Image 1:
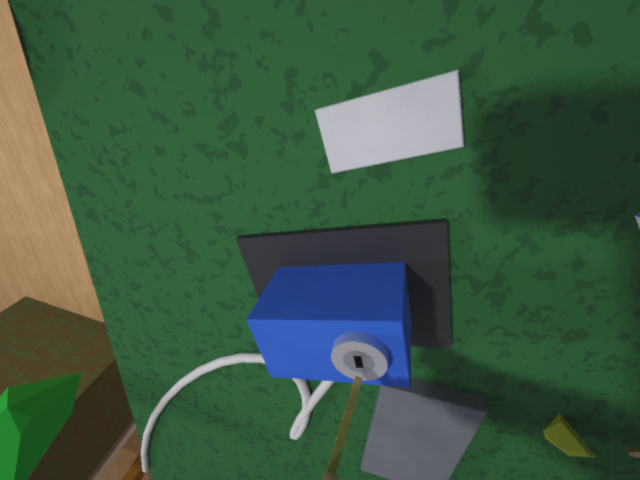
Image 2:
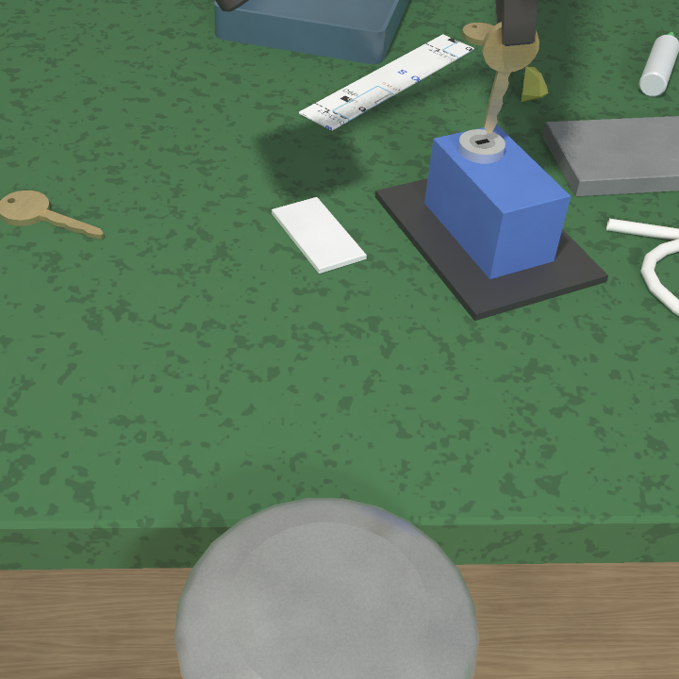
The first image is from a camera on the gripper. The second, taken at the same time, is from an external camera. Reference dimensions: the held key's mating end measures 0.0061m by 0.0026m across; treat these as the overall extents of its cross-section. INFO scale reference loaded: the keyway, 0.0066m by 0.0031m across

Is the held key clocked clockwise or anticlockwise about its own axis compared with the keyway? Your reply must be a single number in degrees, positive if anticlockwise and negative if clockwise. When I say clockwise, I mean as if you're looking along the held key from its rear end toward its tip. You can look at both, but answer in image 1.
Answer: -21
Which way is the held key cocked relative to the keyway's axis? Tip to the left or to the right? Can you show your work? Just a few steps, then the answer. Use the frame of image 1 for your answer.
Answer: Tip at (358, 377)
30 mm back along its center line: (333, 464)
If it were straight, that would be at (343, 466)
The difference has a component of 10.4 px to the left
At about 3.51 px/mm, that's 10.4 / 3.51 = 3.0 mm
Its rear end leans asin(3.0 / 30) = 6° that way, so its tip points to the right
So: Right
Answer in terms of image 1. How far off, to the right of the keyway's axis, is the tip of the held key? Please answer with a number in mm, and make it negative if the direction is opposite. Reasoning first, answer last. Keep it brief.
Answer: Tip at (358, 377), keyway at (358, 361)
Gap along the axis ≈ 4.8 mm
Pushed straight in, it lands at (360, 367)
Its miss has a component of 2.5 px to the right
Scale that way ≈ 2.69 px/mm
Offset = 2.5 / 2.69 = 0.9 mm
So: 0.9
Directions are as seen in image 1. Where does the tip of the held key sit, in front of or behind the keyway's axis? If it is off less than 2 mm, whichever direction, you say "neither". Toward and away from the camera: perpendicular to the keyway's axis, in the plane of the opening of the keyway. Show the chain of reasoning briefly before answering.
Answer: Image 1: tip at (358, 377), keyway at (358, 361)
Image 2: tip at (489, 131), keyway at (482, 141)
Let g be the gap along the axis, d the offset away from image 1's camera, and s the offset to the right in image 1
s ≈ 0.9 mm
In image 1 it looks 5.5 mm out along the axis: 0.78 g + 0.62 d = 5.5
In image 2 it looks 2.2 mm across the axis (right is positive): 0.93 d - 0.36 s = 2.2
Solving: g = 4.9 mm, d = 2.7 mm
So: Behind
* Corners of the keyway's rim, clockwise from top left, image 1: (353, 355), (361, 355), (364, 368), (356, 367)
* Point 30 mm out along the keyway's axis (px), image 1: (344, 443)
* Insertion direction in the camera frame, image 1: [0.24, -0.50, 0.83]
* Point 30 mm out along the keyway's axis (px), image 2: (492, 84)
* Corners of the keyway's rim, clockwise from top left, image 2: (474, 141), (486, 138), (490, 142), (477, 144)
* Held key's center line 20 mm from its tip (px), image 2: (498, 95)
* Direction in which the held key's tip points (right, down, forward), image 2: [-0.09, 0.65, 0.75]
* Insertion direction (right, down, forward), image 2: [-0.05, 0.72, 0.69]
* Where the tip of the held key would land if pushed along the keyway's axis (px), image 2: (487, 140)
